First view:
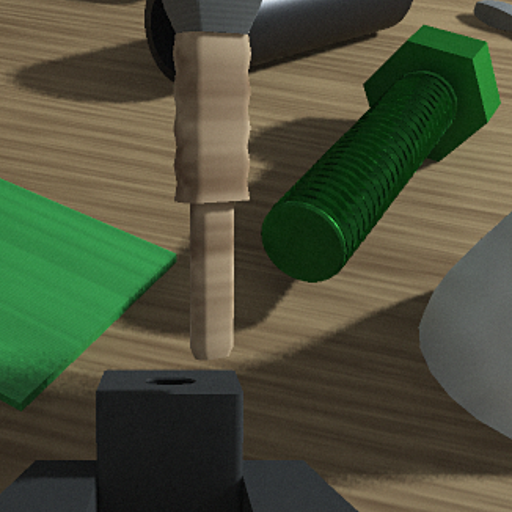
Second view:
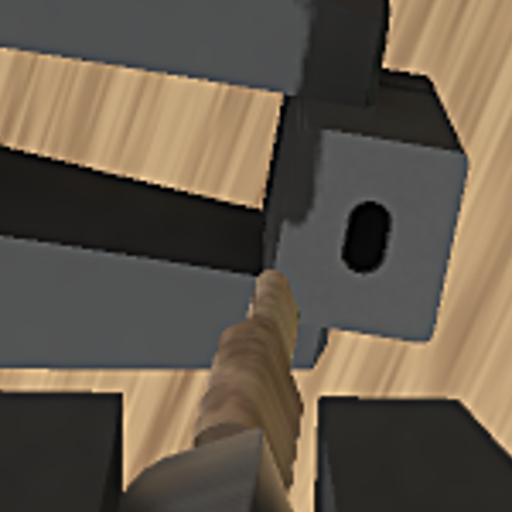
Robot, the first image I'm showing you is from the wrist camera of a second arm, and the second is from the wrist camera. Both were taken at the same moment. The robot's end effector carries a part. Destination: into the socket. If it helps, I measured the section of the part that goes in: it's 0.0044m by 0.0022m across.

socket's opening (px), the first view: (169, 381)
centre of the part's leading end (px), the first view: (212, 356)
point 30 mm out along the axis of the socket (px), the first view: (169, 82)
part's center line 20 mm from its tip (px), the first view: (212, 142)
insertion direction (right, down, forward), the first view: [0.00, 1.00, 0.10]
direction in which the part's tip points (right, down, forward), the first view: [0.01, 0.98, 0.20]
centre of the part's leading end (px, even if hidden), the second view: (279, 296)
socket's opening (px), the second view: (367, 237)
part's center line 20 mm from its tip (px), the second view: (253, 411)
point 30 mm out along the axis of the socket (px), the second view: (408, 419)
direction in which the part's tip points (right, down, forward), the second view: [0.10, -0.19, 0.98]
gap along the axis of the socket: 4 mm
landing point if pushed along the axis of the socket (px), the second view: (277, 277)
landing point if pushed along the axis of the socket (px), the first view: (211, 393)

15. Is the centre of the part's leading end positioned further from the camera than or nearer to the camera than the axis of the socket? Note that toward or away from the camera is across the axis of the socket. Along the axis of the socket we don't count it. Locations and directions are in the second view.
further

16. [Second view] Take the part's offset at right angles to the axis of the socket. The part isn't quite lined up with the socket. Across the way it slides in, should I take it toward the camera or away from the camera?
toward

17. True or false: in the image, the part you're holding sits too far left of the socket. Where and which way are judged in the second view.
True

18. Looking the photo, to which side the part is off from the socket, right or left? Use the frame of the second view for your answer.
Left

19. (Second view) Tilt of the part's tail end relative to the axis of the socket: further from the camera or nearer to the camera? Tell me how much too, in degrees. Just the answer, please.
2 degrees nearer

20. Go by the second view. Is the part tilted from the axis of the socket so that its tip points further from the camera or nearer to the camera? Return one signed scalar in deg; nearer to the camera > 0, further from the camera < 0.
-2

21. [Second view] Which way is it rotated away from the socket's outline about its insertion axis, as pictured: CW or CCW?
CCW
